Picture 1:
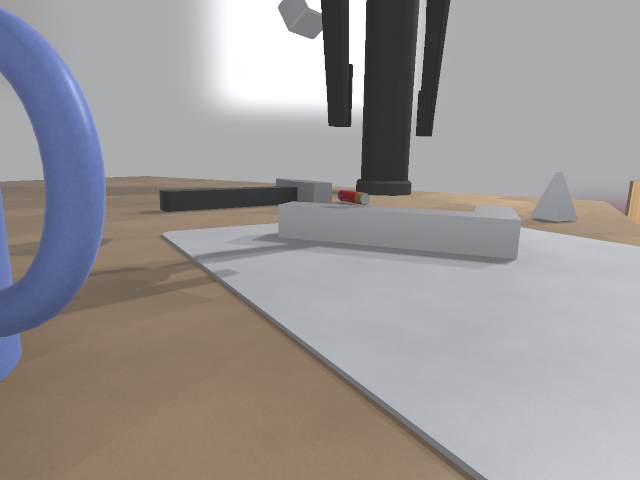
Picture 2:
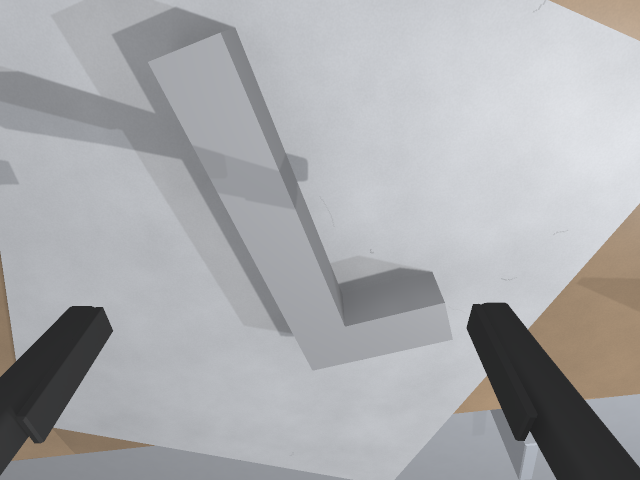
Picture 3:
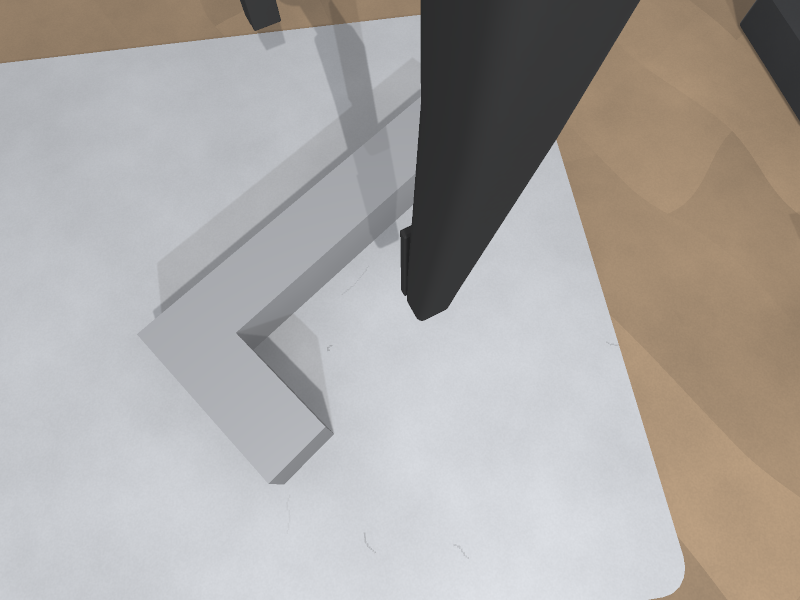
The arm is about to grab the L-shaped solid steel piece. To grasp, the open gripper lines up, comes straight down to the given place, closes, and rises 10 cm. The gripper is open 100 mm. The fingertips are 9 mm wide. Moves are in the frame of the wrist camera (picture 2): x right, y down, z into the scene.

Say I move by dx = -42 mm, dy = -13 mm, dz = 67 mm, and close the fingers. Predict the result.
A finger hits the L-shaped solid steel piece on the way in.
